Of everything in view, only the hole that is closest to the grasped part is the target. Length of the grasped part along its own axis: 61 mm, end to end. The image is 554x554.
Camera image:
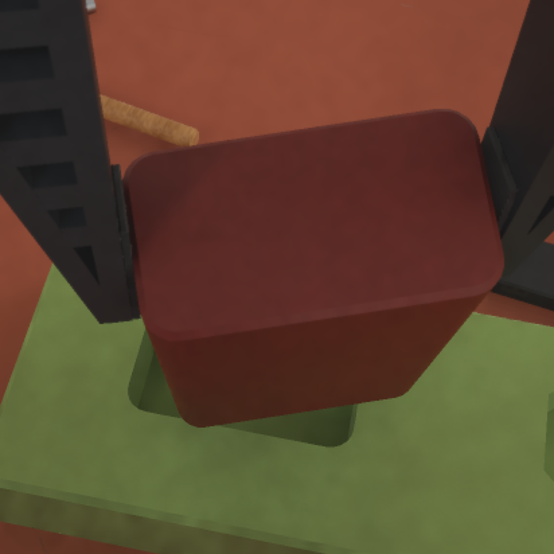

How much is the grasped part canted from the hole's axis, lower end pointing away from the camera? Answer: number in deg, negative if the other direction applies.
16.5

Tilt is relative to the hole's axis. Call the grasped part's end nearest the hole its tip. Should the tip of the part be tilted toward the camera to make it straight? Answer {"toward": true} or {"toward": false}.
{"toward": true}

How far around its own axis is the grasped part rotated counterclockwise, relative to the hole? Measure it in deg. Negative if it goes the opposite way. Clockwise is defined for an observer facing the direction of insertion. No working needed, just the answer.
20.7

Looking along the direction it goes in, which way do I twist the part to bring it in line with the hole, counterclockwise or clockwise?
Twist it 20.7° clockwise.

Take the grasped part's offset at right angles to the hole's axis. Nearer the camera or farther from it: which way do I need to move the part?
Farther from it.

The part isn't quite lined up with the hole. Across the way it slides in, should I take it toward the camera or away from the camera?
away

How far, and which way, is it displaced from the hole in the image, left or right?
8.0 mm right

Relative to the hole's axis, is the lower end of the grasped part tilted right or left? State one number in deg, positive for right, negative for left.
0.2

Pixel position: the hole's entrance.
[247, 374]

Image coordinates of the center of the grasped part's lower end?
[289, 350]

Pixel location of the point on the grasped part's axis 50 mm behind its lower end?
[306, 252]

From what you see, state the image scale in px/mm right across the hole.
4.7

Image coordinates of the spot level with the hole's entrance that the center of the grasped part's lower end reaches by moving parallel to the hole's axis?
[284, 381]

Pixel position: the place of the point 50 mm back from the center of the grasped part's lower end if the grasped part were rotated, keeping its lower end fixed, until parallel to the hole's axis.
[316, 166]
